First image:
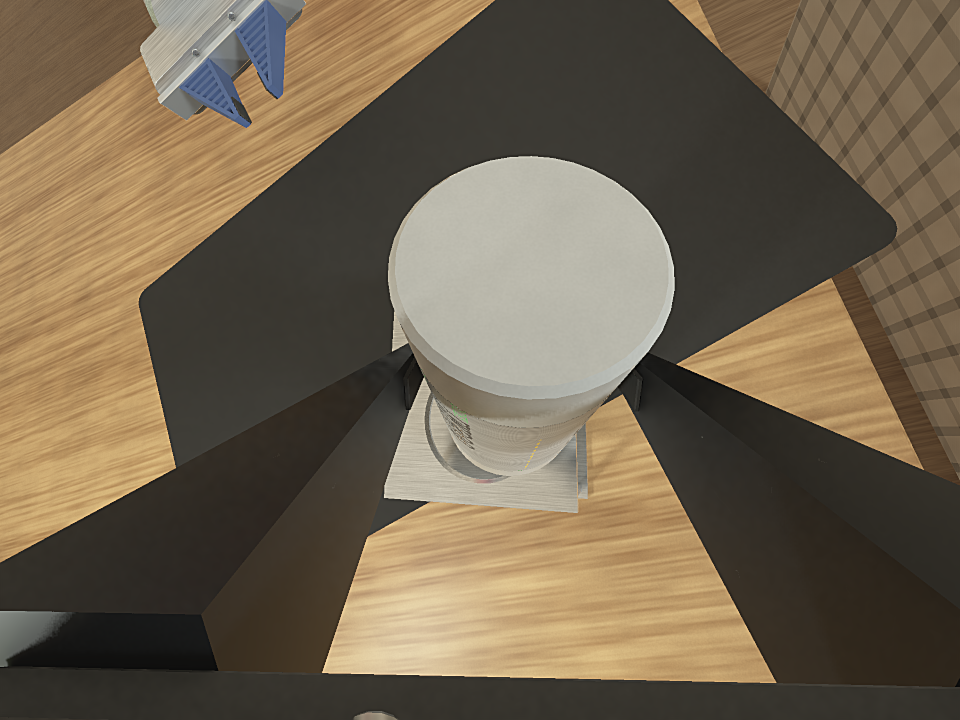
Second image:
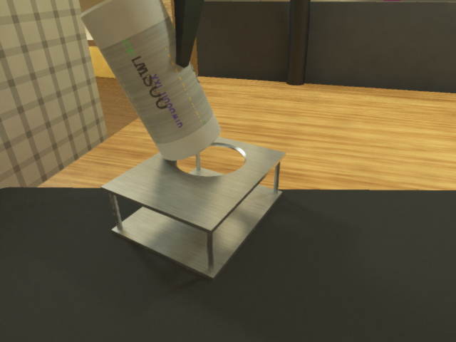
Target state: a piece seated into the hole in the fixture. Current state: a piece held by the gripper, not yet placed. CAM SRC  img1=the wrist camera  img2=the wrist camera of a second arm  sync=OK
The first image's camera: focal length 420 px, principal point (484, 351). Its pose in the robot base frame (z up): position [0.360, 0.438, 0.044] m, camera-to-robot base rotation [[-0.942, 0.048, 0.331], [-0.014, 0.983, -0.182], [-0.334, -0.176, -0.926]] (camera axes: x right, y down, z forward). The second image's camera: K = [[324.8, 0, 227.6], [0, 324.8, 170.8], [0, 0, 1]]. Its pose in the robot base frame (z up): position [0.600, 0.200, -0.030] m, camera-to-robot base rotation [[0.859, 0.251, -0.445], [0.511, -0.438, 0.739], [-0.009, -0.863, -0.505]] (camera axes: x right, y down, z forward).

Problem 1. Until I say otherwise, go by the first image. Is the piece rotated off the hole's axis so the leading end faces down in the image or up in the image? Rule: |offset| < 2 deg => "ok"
down
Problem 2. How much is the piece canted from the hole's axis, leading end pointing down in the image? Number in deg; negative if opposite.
14
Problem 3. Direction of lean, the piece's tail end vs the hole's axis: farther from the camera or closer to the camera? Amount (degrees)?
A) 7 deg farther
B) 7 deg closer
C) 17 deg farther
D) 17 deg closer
D
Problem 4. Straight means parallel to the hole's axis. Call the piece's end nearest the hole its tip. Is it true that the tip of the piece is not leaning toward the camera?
Yes
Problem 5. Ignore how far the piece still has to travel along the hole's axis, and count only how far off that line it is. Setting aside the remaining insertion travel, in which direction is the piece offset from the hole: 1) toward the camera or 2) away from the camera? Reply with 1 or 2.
1
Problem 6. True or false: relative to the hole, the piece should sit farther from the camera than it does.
True
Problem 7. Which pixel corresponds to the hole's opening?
(481, 418)
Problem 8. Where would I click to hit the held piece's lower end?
(509, 413)
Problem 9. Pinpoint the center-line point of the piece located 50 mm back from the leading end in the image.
(513, 382)
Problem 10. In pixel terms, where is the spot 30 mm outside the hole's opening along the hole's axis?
(460, 416)
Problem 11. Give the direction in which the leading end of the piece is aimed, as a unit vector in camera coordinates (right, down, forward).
[0.02, 0.39, 0.92]
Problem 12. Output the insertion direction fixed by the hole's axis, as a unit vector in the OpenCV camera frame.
[0.33, 0.18, 0.93]
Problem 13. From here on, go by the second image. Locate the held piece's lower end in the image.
(191, 142)
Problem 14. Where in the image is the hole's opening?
(210, 157)
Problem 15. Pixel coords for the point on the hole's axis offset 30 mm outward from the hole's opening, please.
(209, 129)
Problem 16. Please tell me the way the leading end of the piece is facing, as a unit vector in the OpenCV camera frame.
[0.38, 0.79, 0.49]
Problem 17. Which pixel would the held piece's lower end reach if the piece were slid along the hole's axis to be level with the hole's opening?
(192, 153)
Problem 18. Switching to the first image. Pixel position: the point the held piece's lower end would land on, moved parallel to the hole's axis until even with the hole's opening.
(515, 413)
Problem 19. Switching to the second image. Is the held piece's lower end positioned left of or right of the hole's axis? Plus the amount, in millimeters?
left, 17.4 mm
